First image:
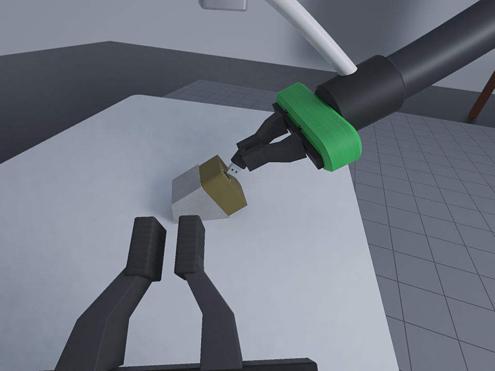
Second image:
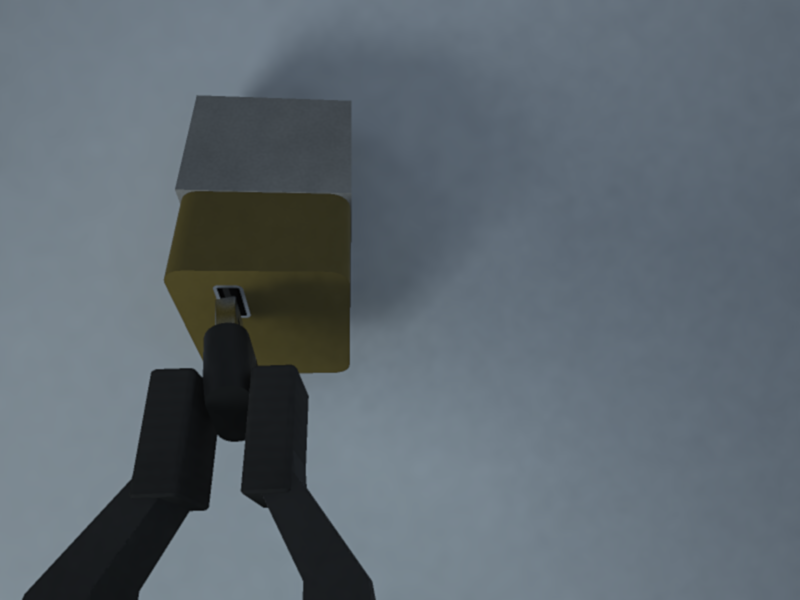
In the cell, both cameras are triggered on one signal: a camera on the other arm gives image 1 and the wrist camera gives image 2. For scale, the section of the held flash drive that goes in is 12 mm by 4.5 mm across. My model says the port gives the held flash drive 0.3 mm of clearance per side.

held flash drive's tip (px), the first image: [230, 174]
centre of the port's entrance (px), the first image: [226, 175]
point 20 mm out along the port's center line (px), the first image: [243, 165]
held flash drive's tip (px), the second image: [230, 316]
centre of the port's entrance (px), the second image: [232, 302]
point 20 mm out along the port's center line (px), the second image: [221, 380]
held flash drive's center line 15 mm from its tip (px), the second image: [232, 361]
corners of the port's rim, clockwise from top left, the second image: [216, 287], [239, 287], [247, 315], [226, 315]
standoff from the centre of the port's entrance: 3.5 mm
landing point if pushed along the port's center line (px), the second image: [232, 304]
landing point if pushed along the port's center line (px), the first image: [227, 176]
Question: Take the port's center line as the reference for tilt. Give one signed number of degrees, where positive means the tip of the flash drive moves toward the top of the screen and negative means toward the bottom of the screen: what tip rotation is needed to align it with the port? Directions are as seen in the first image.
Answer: 21.0
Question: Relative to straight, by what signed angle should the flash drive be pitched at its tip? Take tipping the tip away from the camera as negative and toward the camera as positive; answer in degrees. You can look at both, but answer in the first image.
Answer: +1.6°
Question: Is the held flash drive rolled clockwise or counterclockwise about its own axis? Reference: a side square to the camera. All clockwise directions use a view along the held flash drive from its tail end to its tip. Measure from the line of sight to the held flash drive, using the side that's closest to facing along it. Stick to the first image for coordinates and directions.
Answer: counterclockwise
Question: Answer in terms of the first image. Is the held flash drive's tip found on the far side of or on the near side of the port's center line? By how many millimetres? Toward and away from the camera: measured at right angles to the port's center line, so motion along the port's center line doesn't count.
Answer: far side, 0.4 mm
